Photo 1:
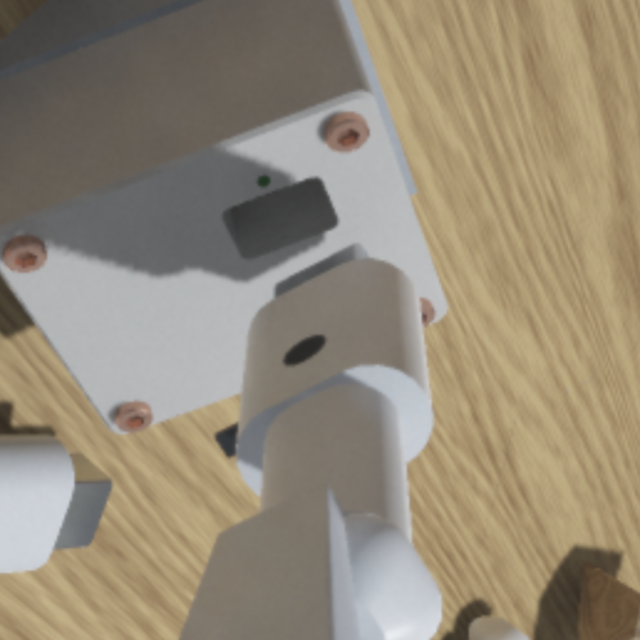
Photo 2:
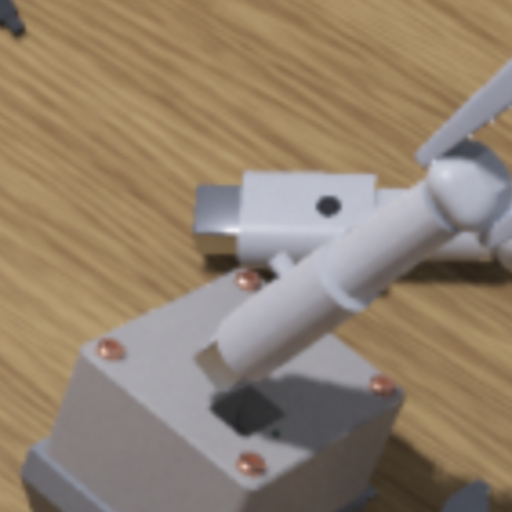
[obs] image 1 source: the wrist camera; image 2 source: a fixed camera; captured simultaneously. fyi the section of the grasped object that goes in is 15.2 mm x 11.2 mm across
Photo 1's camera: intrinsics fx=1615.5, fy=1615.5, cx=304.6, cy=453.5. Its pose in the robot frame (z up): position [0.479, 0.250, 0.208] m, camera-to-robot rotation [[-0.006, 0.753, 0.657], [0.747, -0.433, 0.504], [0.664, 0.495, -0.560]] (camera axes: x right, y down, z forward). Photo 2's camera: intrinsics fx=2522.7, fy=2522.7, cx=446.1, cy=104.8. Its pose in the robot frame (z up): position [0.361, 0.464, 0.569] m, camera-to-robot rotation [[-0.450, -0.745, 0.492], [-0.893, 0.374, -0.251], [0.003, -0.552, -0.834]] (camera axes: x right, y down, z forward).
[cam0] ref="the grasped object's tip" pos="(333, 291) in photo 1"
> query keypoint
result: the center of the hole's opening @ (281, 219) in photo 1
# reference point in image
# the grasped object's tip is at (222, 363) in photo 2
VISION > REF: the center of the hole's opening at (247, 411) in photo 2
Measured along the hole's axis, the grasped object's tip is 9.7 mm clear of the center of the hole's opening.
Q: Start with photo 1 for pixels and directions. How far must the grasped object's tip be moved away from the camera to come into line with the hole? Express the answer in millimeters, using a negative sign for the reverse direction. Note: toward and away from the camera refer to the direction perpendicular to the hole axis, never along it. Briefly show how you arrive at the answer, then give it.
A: Photo 1: tip at (333, 291), hole at (281, 219)
Photo 2: tip at (222, 363), hole at (247, 411)
Let g be the gap along the axis, d the offset away from photo 1's camera, and s the offset to the right in photo 1
s ≈ 4.5 mm
In photo 1 it looks 12.6 mm out along the axis: 0.72 g + 0.7 d - 0.01 s = 12.6
In photo 2 it looks -9.4 mm across the axis (right is positive): -0.85 d - 0.52 s = -9.4
Solving: g = 9.5 mm, d = 8.3 mm
=> -8.3
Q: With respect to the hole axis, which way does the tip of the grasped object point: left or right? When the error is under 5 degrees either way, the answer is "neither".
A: Right
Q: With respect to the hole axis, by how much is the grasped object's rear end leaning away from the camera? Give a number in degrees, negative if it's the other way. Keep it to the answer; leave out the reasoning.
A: -25
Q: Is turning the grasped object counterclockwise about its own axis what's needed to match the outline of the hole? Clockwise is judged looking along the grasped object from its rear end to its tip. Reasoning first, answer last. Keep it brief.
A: Across its tip, its midline runs from (291, 312) to (375, 269)
Matched to the hole, that would run from (288, 304) to (378, 277)
So it's rolled about 10° counterclockwise
=> No
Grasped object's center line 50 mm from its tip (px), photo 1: (333, 455)
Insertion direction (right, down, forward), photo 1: [-0.21, -0.78, 0.59]
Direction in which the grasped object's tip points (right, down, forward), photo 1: [0.01, -0.50, 0.87]
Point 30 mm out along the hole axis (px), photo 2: (287, 311)
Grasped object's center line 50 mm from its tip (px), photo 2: (368, 258)
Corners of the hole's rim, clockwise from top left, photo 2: (205, 408), (249, 383), (288, 414), (244, 439)
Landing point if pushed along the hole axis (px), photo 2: (209, 394)
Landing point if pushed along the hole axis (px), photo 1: (319, 246)
